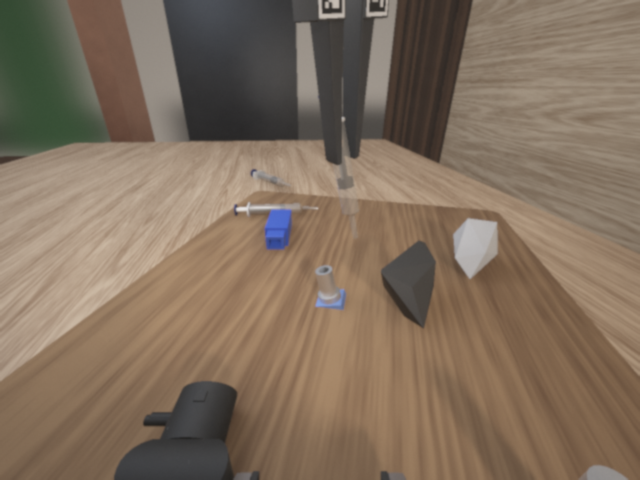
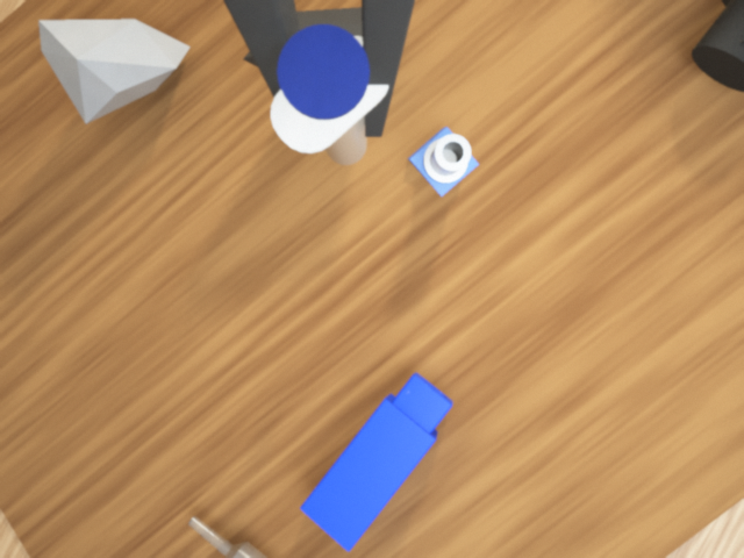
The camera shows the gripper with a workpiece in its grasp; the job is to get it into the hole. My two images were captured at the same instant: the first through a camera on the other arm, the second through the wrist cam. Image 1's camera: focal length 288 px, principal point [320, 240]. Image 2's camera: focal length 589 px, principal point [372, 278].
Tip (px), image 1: [355, 237]
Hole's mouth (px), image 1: [323, 270]
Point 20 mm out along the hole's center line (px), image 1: [317, 244]
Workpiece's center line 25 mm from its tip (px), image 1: [349, 205]
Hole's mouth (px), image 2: [453, 152]
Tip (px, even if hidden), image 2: [348, 153]
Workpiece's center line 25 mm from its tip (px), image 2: [345, 141]
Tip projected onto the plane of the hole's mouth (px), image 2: [350, 157]
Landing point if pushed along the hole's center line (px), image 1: [357, 248]
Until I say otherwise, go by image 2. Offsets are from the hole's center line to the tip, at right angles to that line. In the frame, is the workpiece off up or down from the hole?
down
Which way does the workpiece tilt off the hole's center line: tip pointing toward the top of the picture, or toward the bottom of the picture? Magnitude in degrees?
1° up
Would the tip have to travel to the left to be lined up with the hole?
No
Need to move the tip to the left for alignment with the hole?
No
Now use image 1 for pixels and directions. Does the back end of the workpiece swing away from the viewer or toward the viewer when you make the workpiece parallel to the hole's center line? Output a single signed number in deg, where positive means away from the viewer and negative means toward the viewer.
-1
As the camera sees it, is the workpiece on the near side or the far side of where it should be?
the far side
